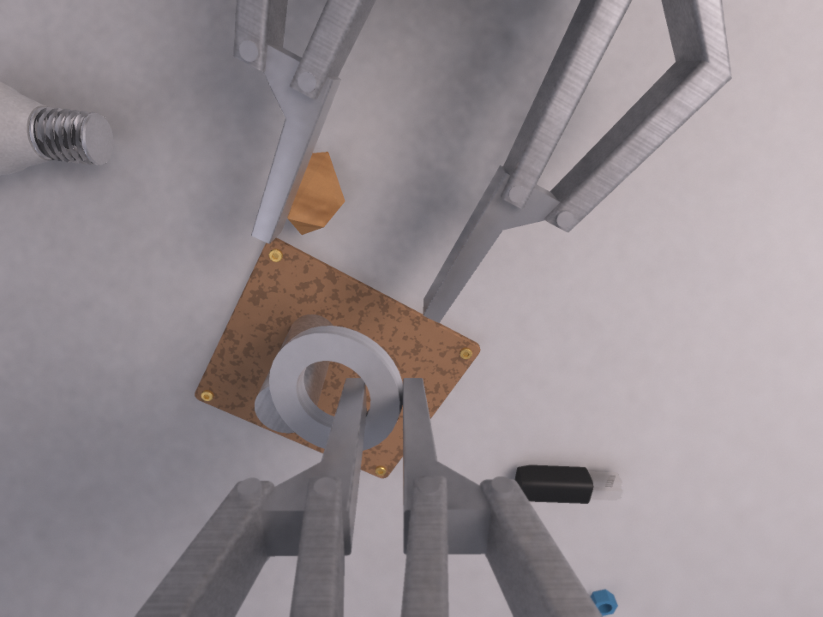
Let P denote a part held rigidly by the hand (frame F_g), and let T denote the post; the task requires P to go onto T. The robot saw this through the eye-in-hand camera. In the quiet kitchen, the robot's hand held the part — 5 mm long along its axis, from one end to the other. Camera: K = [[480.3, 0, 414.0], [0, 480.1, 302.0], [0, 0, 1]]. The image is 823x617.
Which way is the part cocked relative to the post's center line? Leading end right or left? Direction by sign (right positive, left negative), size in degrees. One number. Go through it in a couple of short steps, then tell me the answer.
Leading end at (339, 386)
10 mm back along its center line: (326, 404)
If it were straight, that would be at (334, 406)
The difference has a component of 7.9 px left
At about 3.57 px/mm, that's 7.9 / 3.57 = 2.2 mm
Its tail end leans asin(2.2 / 10) = 13° that way, so its leading end points right
Answer: 13
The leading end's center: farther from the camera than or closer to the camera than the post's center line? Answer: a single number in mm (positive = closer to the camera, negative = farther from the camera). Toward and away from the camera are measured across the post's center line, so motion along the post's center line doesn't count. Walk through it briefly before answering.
Leading end at (339, 386), post at (284, 409)
Gap along the axis ≈ 7.4 mm
Pushed straight on, it lands at (342, 372)
Its miss has a component of 50.9 px closer to the camera
Scale that way ≈ 2.57 px/mm
Offset = 50.9 / 2.57 = 19.8 mm
Answer: 19.8
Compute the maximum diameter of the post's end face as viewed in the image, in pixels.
61 px
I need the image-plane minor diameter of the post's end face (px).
48 px
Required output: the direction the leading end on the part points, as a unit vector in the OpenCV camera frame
[0.21, -0.36, 0.91]
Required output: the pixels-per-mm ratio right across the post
3.1
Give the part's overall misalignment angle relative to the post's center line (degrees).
13°
